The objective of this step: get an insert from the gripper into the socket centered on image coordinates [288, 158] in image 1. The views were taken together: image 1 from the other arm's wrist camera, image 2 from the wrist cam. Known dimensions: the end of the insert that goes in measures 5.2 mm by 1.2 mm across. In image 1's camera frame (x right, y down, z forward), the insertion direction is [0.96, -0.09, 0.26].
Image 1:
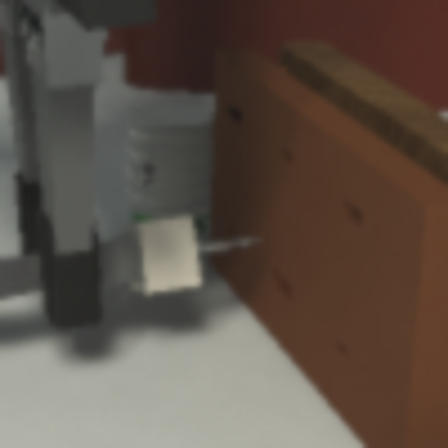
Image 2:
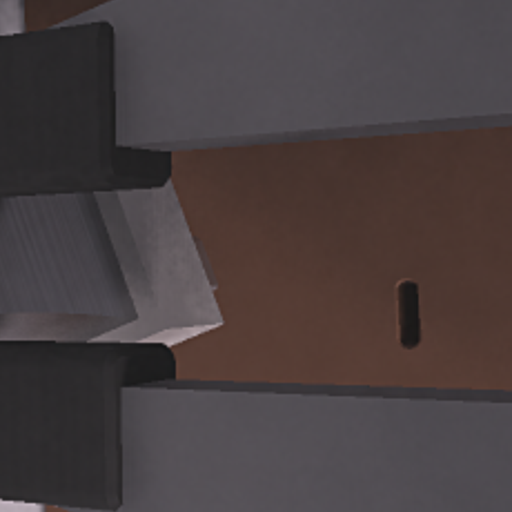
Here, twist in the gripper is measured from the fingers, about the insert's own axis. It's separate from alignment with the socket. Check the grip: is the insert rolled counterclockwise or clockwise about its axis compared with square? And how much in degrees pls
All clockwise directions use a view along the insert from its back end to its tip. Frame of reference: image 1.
Counterclockwise, 21.1 degrees
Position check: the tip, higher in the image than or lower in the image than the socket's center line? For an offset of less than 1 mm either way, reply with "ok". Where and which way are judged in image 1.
Lower
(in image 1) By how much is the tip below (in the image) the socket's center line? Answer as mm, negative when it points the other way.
+15
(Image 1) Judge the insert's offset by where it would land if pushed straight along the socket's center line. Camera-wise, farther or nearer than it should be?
Farther
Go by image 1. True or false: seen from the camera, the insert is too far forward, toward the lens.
False
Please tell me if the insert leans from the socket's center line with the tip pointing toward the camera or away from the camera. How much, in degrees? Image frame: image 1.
Toward, 1.2 degrees
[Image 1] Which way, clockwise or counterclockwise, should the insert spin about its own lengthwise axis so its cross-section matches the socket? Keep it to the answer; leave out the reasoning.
Clockwise
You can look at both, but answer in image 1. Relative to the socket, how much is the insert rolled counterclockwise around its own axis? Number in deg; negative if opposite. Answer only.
+19.4
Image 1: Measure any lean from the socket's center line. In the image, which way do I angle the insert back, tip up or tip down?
Tip down
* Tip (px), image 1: (258, 240)
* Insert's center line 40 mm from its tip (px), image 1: (46, 270)
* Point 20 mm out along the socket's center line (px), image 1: (181, 164)
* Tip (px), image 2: (204, 264)
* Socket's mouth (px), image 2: (408, 313)
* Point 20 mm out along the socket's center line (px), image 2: (338, 322)
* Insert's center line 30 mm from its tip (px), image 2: (22, 268)
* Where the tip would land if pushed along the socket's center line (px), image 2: (218, 264)
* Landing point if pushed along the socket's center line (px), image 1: (274, 239)
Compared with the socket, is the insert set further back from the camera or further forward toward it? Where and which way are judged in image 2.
Further back
